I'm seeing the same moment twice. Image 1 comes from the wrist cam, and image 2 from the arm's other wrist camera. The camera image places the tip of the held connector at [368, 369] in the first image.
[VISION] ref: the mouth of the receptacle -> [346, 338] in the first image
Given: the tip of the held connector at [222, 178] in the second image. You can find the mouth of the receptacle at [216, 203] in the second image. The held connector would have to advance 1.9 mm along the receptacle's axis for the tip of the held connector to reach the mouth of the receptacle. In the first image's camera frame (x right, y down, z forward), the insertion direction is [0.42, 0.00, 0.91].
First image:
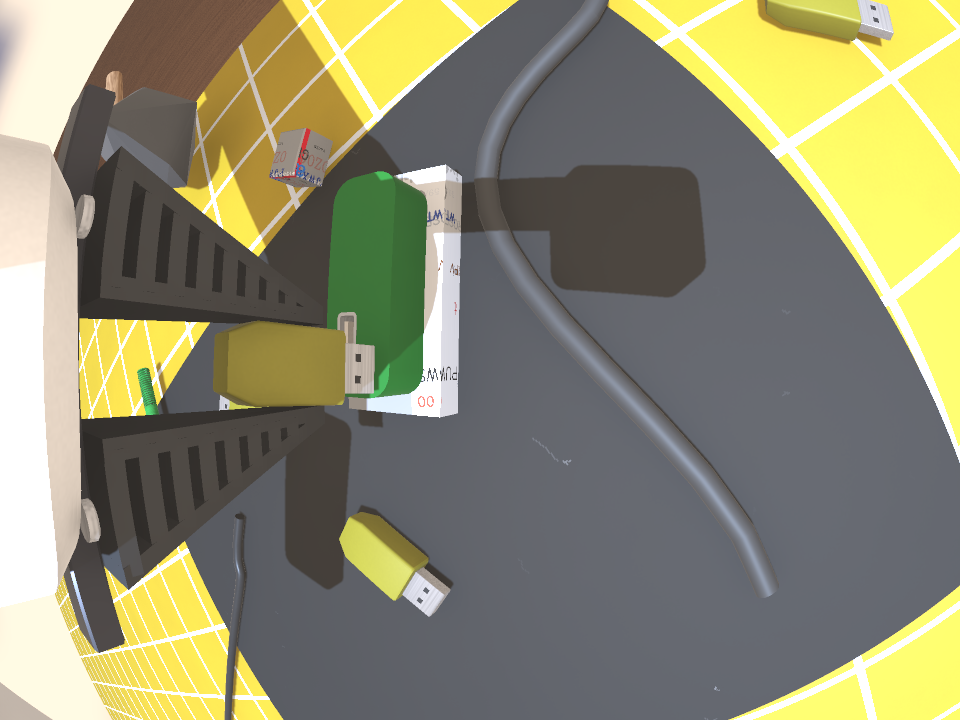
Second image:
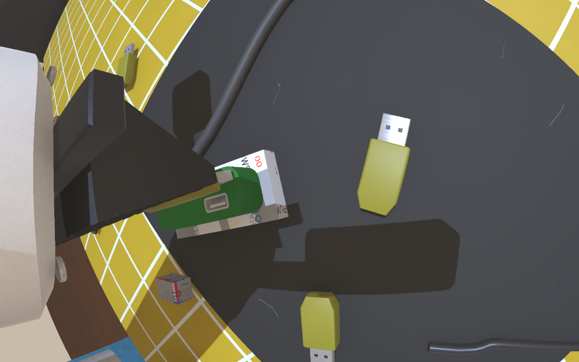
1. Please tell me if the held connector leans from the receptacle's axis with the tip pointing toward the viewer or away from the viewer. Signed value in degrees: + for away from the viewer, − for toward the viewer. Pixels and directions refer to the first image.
-8
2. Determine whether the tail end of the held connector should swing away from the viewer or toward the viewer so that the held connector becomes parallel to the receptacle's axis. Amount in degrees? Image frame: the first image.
8° toward
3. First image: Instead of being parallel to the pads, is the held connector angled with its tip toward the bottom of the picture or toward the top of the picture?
down
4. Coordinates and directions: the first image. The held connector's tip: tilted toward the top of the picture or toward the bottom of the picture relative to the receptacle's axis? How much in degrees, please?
3° down
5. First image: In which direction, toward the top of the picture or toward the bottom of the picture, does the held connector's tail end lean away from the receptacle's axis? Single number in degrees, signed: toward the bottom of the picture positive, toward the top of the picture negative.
-3
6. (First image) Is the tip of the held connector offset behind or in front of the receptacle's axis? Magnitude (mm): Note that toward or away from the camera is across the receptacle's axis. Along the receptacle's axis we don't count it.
9.5 mm in front
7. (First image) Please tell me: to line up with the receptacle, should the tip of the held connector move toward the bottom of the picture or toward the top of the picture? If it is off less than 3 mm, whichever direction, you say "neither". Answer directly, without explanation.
up
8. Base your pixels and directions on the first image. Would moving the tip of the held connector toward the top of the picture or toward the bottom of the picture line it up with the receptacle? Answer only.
up
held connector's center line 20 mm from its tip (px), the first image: [304, 366]
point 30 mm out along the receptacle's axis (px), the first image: [258, 334]
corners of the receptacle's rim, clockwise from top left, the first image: [340, 315], [354, 315], [353, 362], [339, 362]
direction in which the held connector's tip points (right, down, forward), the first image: [0.55, 0.05, 0.83]
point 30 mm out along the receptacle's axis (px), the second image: [164, 208]
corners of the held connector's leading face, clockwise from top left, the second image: [211, 177], [230, 169], [233, 179], [214, 186]
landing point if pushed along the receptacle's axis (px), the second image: [224, 178]
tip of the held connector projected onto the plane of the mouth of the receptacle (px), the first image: [373, 369]
